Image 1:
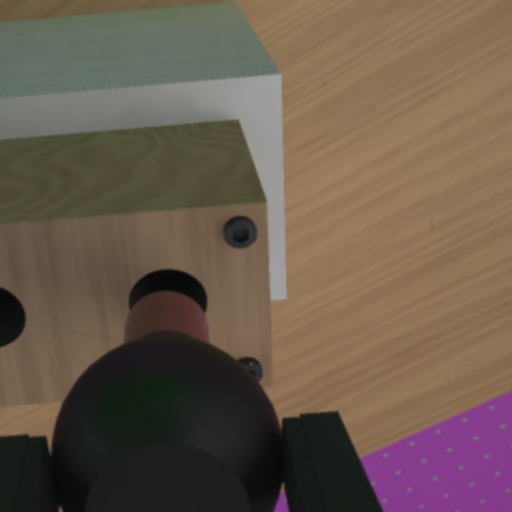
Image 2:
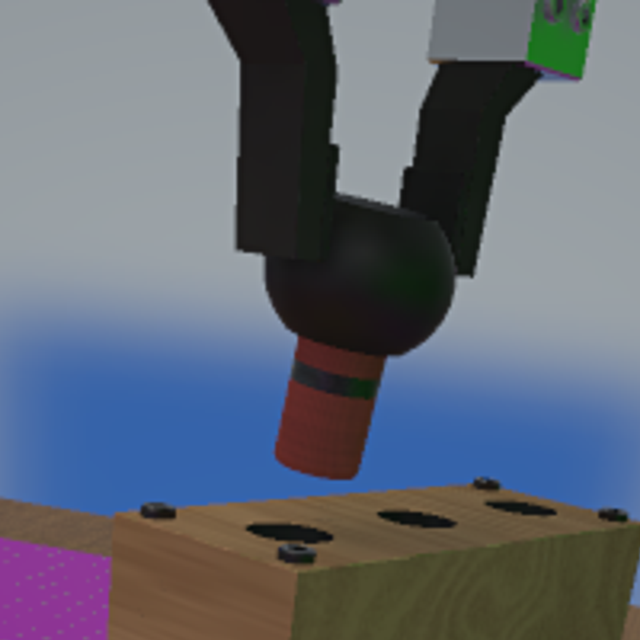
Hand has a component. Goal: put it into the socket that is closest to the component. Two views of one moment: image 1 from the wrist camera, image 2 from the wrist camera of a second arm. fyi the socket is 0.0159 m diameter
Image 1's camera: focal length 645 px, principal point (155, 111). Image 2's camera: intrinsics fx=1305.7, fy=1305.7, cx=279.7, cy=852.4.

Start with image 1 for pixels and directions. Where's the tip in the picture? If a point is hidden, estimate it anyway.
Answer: (166, 327)

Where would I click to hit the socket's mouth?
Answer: (168, 302)

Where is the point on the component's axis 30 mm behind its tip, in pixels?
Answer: (167, 447)

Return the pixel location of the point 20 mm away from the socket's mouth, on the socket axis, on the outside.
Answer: (170, 376)

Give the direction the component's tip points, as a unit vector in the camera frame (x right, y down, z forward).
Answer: [0.01, -0.21, 0.98]

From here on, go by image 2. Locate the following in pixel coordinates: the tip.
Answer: (315, 466)

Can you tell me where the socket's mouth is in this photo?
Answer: (289, 532)

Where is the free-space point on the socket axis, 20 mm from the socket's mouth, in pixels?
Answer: (303, 414)

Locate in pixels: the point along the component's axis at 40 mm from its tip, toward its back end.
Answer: (373, 212)

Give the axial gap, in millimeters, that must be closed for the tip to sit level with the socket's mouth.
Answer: 12.2 mm

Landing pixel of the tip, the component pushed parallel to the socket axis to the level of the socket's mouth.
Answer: (307, 537)

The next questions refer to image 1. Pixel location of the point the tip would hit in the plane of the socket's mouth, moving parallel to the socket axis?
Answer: (165, 286)

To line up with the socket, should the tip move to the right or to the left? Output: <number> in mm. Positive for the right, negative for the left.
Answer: 0.5

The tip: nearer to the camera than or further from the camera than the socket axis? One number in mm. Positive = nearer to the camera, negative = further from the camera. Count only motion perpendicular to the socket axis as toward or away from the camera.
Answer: 3.9

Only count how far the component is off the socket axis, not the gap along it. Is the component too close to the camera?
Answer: Yes.

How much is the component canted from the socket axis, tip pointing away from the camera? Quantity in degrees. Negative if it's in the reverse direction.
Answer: 8

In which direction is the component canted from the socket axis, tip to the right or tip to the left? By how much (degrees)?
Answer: right, 1 deg
